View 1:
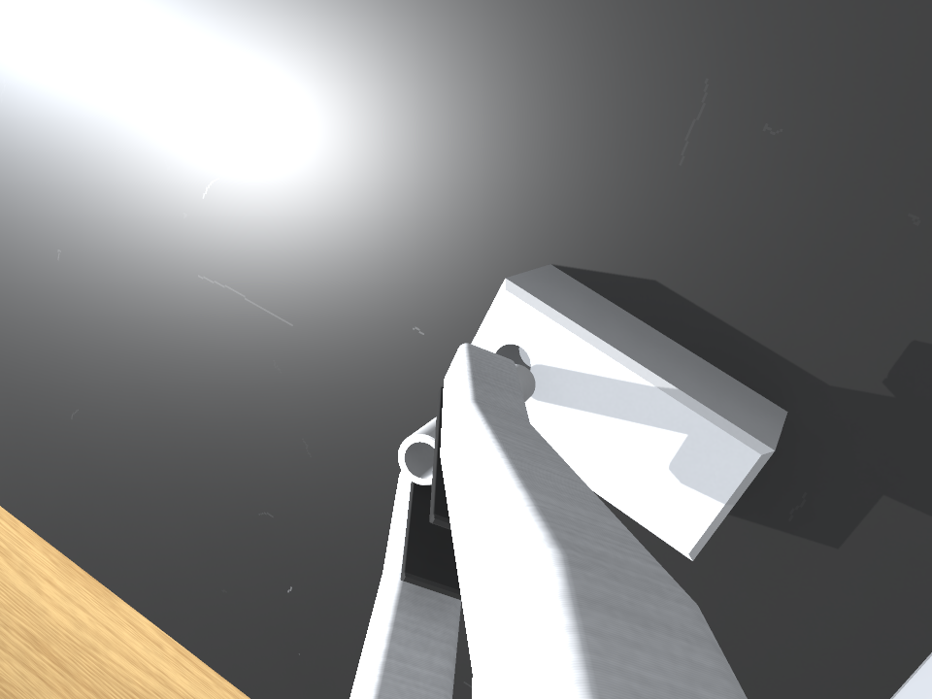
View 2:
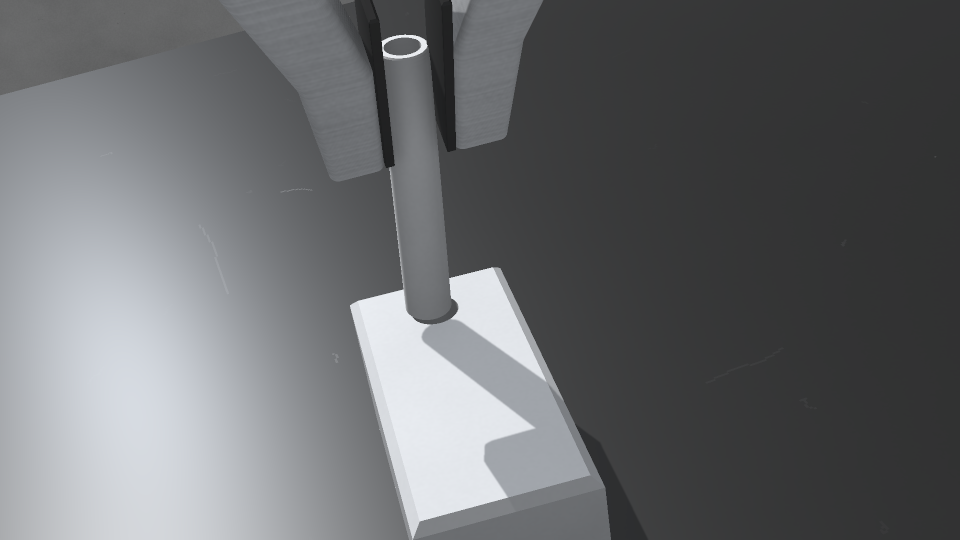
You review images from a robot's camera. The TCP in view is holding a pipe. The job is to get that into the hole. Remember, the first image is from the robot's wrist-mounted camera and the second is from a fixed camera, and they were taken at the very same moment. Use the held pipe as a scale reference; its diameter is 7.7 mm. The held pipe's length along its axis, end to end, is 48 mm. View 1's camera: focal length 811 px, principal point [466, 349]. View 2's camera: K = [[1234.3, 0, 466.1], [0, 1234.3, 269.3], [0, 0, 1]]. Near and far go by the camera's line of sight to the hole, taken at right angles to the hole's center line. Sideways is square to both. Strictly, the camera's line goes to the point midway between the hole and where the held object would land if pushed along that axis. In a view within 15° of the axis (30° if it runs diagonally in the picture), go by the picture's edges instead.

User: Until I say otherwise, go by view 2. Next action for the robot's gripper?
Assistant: Swing the pipe's tail end 4° left and 5° away from the camera, pivoting on its tip. Move the pipe 0.9 mm right and 3.7 mm away from the camera. Then push it straight in.
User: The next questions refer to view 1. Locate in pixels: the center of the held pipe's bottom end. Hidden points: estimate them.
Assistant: [516, 383]
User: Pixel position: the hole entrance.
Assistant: [512, 363]
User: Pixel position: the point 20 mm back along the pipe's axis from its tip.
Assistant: [484, 409]
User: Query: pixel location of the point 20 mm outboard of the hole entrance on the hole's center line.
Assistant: [469, 387]
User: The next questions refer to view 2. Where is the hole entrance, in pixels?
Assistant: [435, 310]
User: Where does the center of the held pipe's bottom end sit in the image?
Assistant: [428, 305]
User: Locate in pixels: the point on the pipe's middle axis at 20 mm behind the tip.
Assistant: [418, 206]
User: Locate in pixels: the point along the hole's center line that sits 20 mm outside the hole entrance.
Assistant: [415, 210]
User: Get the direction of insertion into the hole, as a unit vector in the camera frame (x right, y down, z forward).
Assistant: [0.14, 0.82, 0.55]
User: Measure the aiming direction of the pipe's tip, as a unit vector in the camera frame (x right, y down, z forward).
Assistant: [0.06, 0.79, 0.61]
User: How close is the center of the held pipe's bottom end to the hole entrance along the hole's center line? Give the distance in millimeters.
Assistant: 3.8 mm
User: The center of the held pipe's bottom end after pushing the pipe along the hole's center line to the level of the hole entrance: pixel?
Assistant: [432, 323]
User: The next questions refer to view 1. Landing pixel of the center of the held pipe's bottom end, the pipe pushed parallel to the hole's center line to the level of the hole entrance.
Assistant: [523, 378]
